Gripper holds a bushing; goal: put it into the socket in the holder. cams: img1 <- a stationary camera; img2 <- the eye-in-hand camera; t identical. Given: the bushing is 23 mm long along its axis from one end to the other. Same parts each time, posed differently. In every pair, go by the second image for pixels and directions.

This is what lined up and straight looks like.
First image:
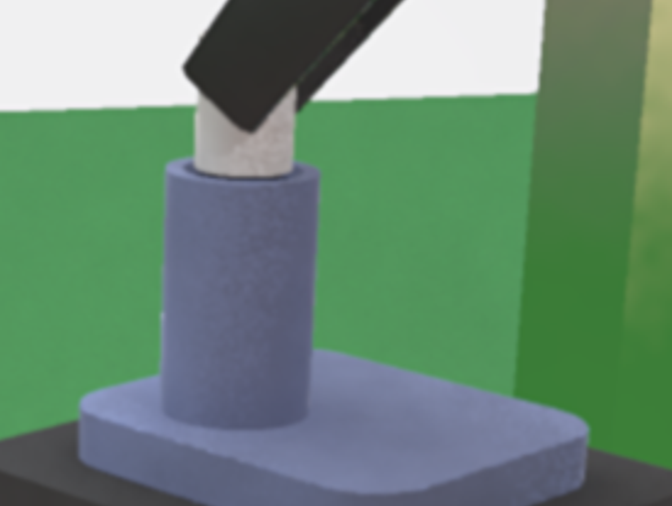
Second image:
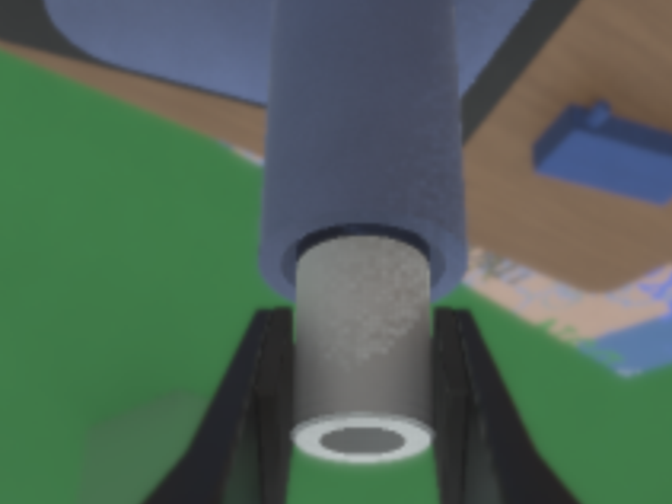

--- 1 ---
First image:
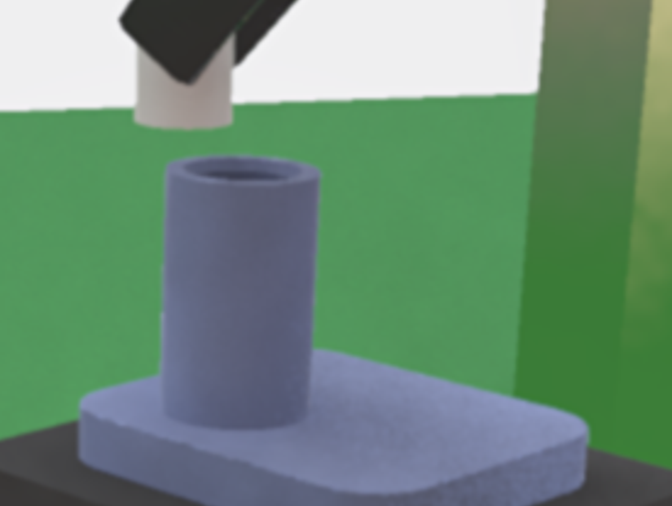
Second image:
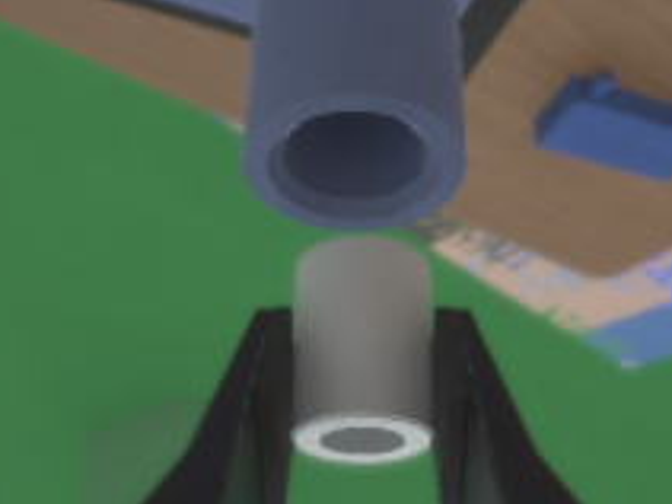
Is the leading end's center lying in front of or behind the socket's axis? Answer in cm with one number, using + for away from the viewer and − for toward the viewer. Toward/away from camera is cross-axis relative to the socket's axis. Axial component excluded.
1.1
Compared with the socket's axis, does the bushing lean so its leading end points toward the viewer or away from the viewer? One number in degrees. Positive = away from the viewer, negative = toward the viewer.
-0.8
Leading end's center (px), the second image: [363, 271]
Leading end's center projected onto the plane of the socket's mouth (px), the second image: [363, 221]
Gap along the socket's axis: 0.8 cm

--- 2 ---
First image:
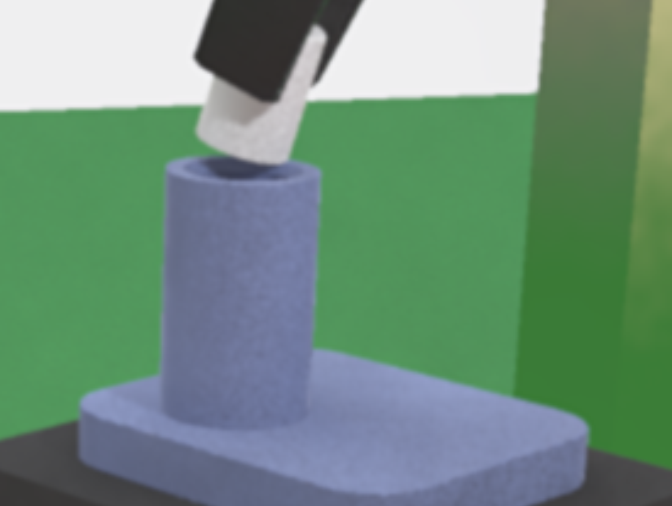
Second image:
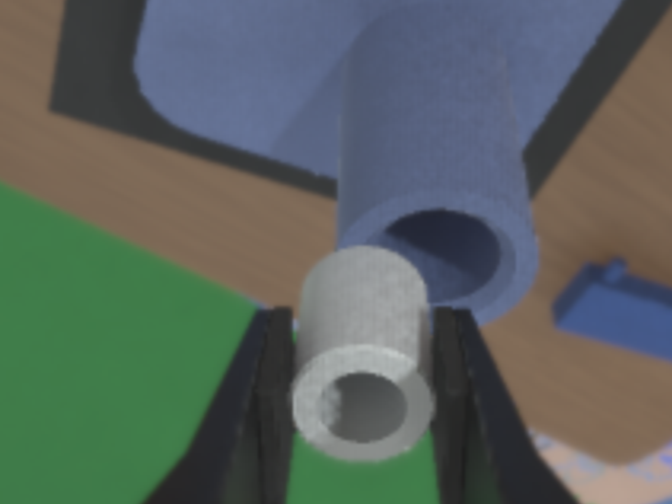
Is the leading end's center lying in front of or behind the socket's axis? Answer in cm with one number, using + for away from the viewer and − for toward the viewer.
0.3
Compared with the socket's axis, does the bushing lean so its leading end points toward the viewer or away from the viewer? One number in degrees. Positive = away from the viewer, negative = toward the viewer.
15.5
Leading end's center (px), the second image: [364, 301]
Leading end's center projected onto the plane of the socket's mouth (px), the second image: [364, 288]
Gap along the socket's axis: 0.2 cm

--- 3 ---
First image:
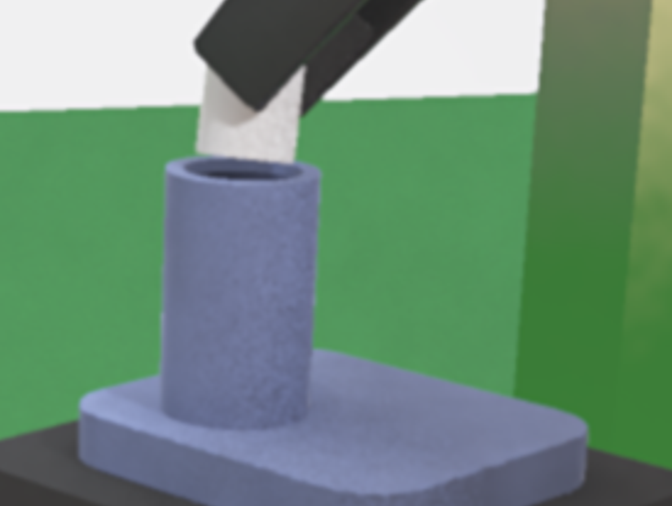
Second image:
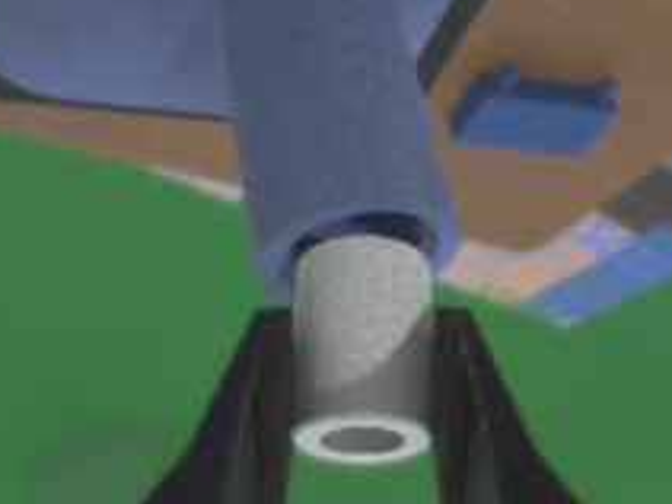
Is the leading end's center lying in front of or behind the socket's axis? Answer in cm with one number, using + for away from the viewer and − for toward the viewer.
0.0
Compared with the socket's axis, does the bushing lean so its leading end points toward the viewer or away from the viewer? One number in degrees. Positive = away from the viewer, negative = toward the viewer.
1.6
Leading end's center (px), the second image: [363, 271]
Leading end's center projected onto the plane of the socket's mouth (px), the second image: [360, 257]
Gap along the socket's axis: 0.2 cm

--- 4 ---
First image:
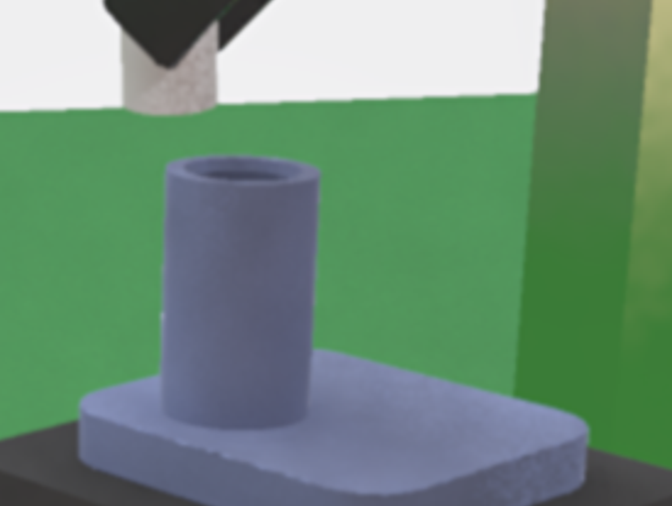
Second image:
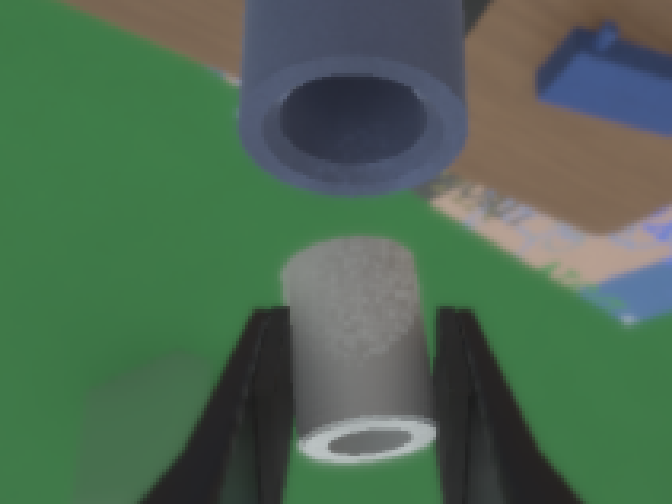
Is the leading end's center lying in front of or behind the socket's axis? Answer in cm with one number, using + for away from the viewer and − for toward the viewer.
1.4
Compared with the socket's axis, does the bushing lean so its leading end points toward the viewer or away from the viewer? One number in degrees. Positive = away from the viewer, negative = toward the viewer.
0.2
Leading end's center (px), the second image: [348, 270]
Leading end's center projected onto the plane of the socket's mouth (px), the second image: [349, 200]
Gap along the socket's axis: 1.0 cm
